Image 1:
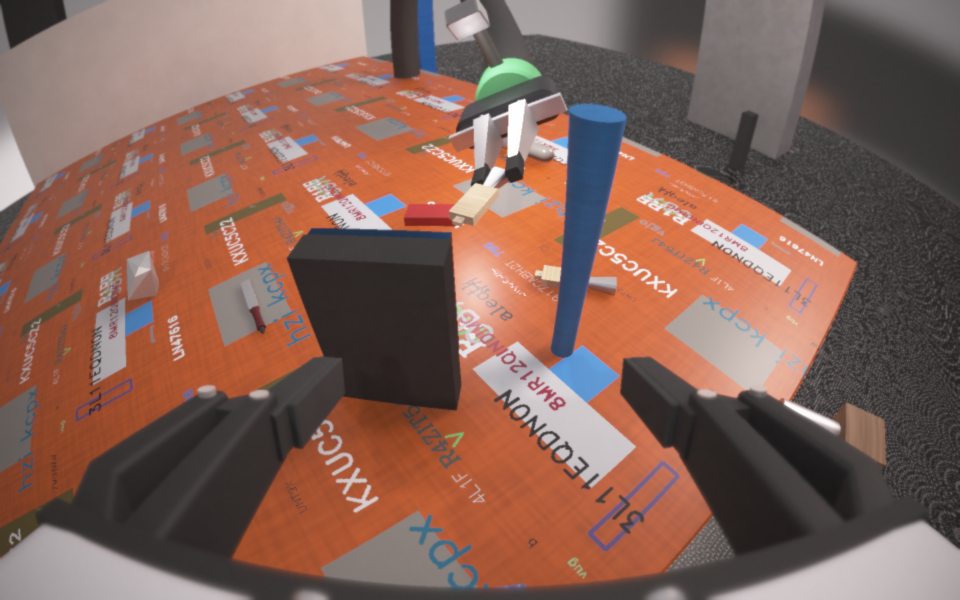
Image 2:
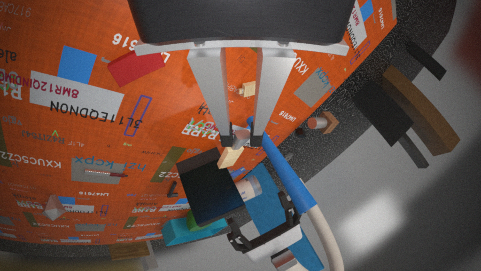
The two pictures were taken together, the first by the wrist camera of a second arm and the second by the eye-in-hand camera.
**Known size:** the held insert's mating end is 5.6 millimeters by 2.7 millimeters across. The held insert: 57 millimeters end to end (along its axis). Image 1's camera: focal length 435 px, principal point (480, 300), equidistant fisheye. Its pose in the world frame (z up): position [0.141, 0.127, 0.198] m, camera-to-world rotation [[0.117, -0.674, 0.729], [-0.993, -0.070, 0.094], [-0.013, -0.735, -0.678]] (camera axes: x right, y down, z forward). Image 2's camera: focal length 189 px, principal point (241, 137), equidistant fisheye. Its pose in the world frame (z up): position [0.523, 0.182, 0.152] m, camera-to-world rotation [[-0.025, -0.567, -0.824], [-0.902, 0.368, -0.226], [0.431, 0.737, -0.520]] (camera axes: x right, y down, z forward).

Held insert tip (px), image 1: (456, 223)
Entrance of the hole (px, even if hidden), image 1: (435, 281)
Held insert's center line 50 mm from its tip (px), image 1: (495, 180)
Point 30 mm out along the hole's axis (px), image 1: (446, 244)
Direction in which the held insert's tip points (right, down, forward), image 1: [-0.47, 0.68, -0.57]
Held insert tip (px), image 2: (223, 166)
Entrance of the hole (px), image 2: (228, 187)
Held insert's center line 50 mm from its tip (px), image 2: (240, 139)
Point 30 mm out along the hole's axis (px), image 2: (226, 178)
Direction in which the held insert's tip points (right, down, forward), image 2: [-0.35, 0.58, 0.73]
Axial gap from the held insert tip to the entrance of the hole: 55.0 mm
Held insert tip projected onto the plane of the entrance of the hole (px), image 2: (228, 184)
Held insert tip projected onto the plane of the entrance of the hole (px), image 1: (438, 287)
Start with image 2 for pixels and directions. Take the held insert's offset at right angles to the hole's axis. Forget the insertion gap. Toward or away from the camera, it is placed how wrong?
Too far away from the camera
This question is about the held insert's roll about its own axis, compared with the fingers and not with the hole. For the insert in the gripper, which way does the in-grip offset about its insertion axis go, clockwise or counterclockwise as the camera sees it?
counterclockwise
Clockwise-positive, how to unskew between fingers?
+25°
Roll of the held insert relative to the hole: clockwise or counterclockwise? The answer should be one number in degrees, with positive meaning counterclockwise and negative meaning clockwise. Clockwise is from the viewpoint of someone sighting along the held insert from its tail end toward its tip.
-1
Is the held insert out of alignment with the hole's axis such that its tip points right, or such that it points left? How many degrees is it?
Left, 22 deg
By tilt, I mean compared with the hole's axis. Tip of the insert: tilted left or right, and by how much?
Left by 22°
